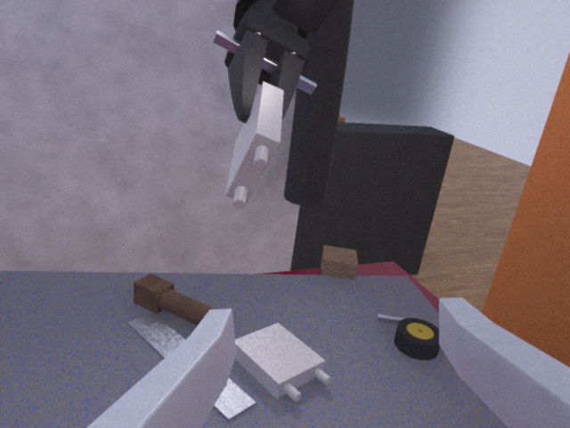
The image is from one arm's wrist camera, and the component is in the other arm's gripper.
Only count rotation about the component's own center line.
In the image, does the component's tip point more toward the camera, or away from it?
Toward
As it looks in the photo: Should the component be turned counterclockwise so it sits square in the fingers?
No
